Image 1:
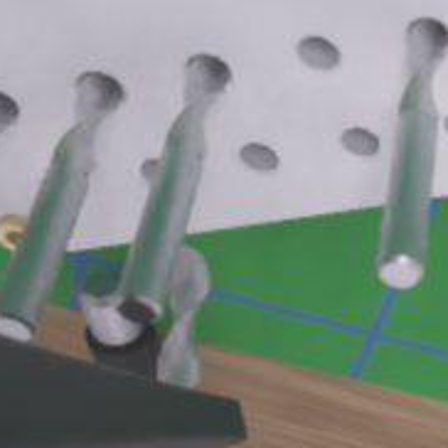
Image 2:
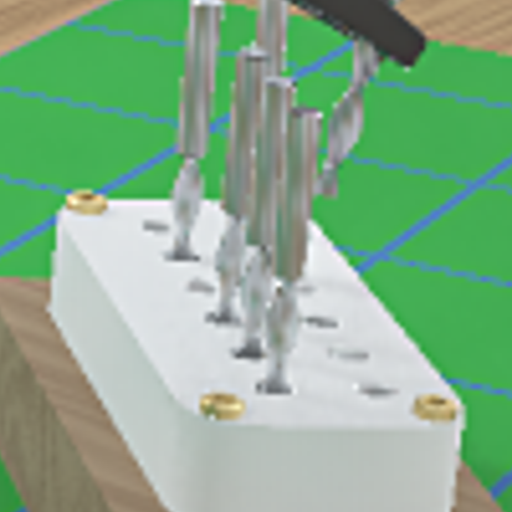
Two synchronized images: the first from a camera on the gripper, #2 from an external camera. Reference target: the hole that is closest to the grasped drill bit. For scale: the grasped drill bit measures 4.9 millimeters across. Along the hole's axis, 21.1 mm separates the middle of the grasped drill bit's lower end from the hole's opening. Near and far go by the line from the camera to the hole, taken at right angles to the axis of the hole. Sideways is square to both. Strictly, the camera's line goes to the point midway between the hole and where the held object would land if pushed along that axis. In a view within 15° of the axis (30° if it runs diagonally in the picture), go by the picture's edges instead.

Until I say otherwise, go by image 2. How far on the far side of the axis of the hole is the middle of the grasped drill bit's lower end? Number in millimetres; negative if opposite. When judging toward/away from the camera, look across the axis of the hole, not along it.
-4.6
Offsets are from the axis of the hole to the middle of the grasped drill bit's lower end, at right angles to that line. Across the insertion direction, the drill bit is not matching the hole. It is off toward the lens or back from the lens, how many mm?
Toward the lens, 4.6 mm.
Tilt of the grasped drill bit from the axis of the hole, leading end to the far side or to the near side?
Near side
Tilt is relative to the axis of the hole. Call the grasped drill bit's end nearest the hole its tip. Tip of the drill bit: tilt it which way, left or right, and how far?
11° to the right
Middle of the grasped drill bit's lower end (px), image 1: (192, 256)
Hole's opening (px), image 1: (258, 160)
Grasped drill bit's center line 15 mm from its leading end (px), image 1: (180, 358)
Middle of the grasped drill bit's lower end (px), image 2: (322, 194)
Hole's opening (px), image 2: (321, 320)
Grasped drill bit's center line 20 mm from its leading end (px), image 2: (364, 66)
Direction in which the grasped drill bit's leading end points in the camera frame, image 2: [-0.25, 0.91, 0.34]
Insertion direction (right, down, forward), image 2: [-0.05, 0.93, 0.37]
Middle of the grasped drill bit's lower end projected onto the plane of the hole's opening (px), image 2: (307, 328)
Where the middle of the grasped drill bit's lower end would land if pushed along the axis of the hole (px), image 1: (222, 146)
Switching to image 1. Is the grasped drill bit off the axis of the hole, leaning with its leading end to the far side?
No
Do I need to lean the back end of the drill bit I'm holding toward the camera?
Yes.
